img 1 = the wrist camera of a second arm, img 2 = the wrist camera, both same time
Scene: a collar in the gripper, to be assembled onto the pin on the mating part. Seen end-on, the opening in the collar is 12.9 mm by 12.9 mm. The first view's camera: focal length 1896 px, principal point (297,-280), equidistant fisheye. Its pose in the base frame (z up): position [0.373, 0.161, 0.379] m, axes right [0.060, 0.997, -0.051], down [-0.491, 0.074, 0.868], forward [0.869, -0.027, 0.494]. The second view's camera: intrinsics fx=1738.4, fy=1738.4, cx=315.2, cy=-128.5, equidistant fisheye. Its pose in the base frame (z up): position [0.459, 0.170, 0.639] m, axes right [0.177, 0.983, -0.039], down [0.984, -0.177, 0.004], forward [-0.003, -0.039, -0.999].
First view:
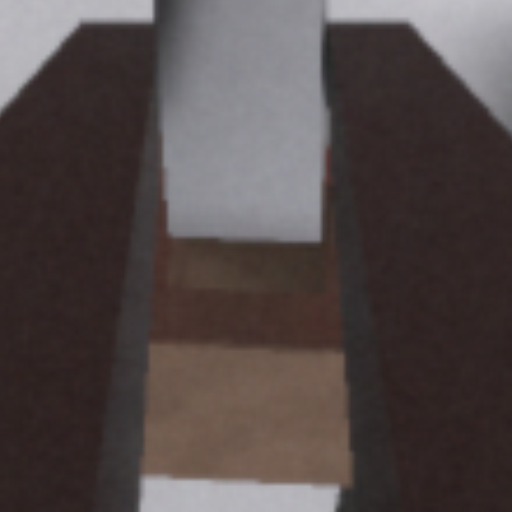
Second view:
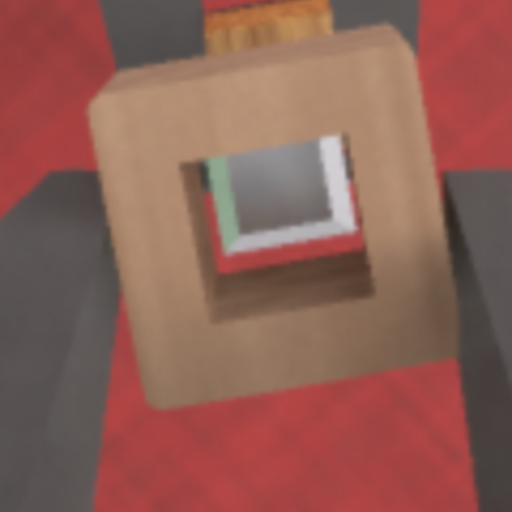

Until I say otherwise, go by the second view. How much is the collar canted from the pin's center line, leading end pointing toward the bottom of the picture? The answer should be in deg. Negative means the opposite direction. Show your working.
Leading end at (278,189)
10 mm back along its center line: (278,211)
If it were straight, that would be at (277,211)
The difference has a component of 0.0 px toward the top of the picture
At about 12.15 px/mm, that's 0.0 / 12.15 = 0.0 mm
Its tail end leans asin(0.0 / 10) = 0° that way
Answer: 0
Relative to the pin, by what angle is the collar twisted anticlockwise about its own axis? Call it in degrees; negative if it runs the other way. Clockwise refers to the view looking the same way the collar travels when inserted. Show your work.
Across its leading end, its midline runs from (135,214) to (421,163)
Matched to the pin, that would run from (135,214) to (421,163)
So it's rolled about 0°
Answer: 0
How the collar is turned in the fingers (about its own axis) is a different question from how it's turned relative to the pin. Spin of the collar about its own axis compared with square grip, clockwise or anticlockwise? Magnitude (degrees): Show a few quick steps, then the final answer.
Across its leading end, its midline runs from (135,214) to (421,163)
Square in the fingers, that would run from (132,189) to (423,189)
So it's rolled about 10° anticlockwise
Answer: Anticlockwise, 10°
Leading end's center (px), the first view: (251,234)
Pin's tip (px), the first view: (250,203)
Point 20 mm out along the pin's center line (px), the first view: (255,362)
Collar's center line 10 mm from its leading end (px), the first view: (254,315)
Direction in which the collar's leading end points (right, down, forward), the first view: [-0.01, -0.87, -0.49]
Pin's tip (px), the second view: (278,181)
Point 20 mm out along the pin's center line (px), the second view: (277,226)
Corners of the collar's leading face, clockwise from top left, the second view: (108,72), (396,21), (445,301), (162,351)
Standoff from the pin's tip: 3.7 mm
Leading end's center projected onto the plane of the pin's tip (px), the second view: (278,182)
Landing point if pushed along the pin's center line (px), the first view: (250,202)
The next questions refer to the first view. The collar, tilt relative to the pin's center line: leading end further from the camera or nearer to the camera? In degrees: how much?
0°
